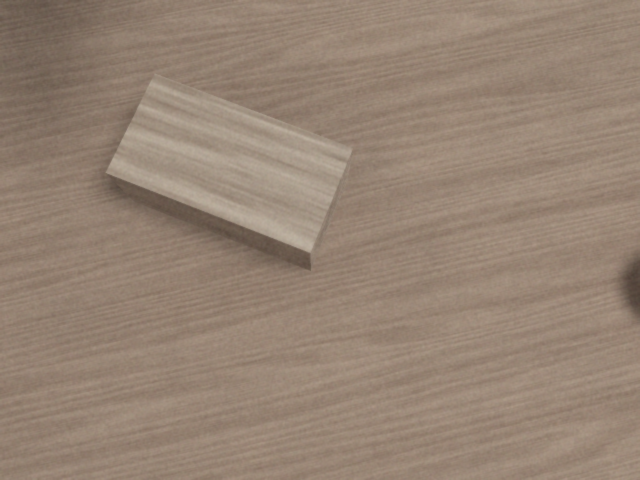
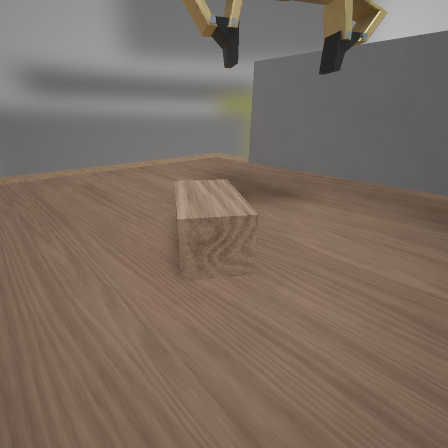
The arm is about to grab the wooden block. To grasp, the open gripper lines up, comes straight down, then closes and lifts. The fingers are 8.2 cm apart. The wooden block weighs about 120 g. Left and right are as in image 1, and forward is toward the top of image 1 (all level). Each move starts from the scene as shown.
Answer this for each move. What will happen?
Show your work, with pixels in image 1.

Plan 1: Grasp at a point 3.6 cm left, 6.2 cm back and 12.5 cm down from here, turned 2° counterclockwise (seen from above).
Open fingertips: (100, 226) and (164, 73)
Their height above the table: 1.0 cm
Way in: clear.
The fingers overlap it by 3.3 cm from their tips.
Width at the pads: 5.0 cm
Once gripped, the pads press on it about 5° from head-on.
Weight: about 120 g
Center of mass: (236, 176), 4.6 cm horizontally from the middle of where it's gripped
The pads can hold that.
Answer: It's held firmly, and lifts cleanly.

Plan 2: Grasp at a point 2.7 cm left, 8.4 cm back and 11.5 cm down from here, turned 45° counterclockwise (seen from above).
Open fingertips: (111, 109) and (178, 265)
Their height above the table: 2.0 cm
Way in: clear.
The fingers overlap it by 2.3 cm from their tips.
They meet a corner or a slope.
That's too steep for friction to hold.
Answer: It slips out as the fingers close.

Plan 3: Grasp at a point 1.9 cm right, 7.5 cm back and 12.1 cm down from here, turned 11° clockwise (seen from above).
Open fingertips: (198, 245) and (292, 103)
Their height above the table: 1.4 cm
Way in: clear.
The fingers overlap it by 2.9 cm from their tips.
Width at the pads: 5.2 cm
Once gripped, the pads press on it about 10° from head-on.
Weight: about 120 g
Center of mass: (236, 176), 0.1 cm horizontally from the middle of where it's gripped
The pads can hold that.
Answer: It's held firmly, and lifts cleanly.
